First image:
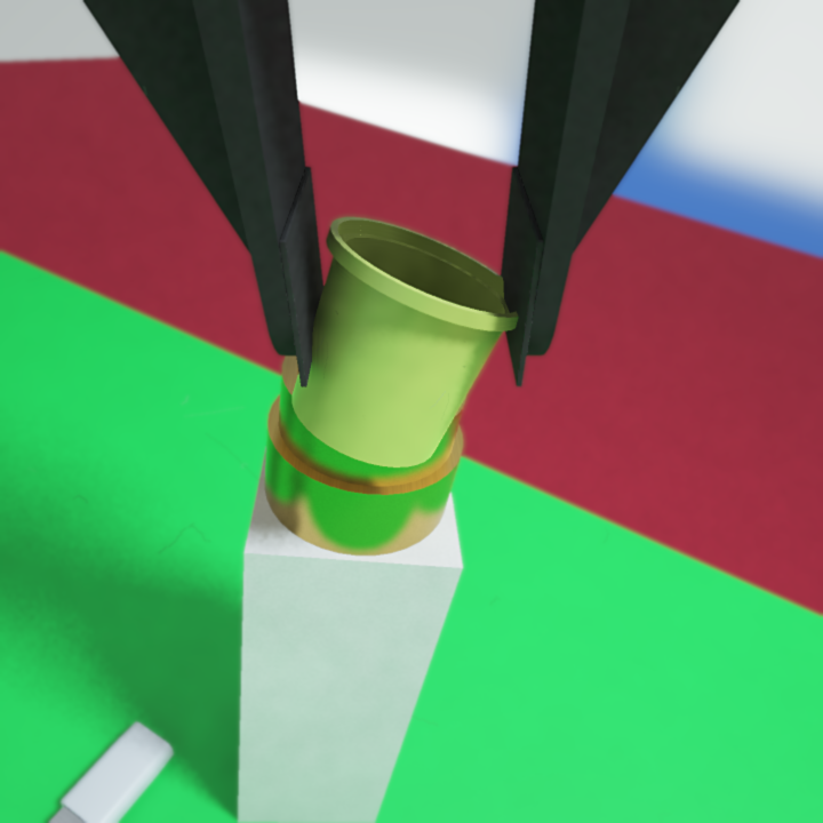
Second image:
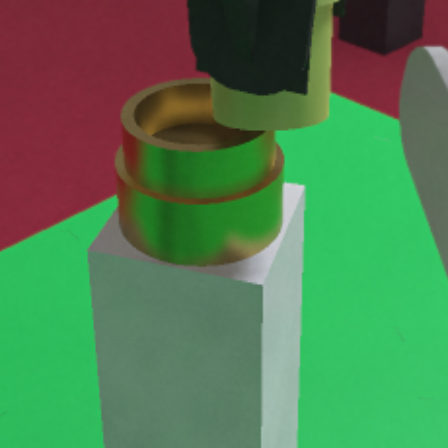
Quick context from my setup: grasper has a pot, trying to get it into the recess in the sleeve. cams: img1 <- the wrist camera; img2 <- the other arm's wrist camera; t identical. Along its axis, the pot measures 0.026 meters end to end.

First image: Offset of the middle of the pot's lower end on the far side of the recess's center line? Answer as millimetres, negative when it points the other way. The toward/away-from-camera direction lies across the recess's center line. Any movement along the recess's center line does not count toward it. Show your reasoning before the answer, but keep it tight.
The first image: leading end at (366, 417), recess at (376, 375)
The second image: leading end at (270, 115), recess at (197, 112)
Let g be the gap along the axis, d the offset away from the first image's camera, and s the offset to the right in the first image
s ≈ -0.5 mm
In the first image it looks -6.8 mm out along the axis: 0.84 g + 0.55 d = -6.8
In the second image it looks 15.2 mm across the axis (right is positive): -0.91 d + 0.41 s = 15.2
Solving: g = 3.0 mm, d = -16.9 mm
Answer: -16.9
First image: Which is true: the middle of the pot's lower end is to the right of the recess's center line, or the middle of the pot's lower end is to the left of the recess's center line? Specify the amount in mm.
Left, 0.5 mm
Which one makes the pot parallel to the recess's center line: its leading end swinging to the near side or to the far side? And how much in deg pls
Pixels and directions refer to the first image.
Far side, 7°
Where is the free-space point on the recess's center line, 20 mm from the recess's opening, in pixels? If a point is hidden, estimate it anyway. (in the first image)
(393, 274)
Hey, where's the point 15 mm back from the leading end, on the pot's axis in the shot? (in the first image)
(401, 335)
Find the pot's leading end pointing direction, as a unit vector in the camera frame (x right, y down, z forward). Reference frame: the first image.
[-0.38, 0.80, 0.46]
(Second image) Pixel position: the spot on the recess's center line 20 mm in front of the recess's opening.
(195, 28)
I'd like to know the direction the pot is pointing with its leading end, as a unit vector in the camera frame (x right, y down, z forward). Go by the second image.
[0.06, 0.97, 0.22]
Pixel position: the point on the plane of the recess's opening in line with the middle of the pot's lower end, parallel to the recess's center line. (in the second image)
(270, 127)
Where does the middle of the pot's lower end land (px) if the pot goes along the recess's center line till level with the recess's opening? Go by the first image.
(363, 432)
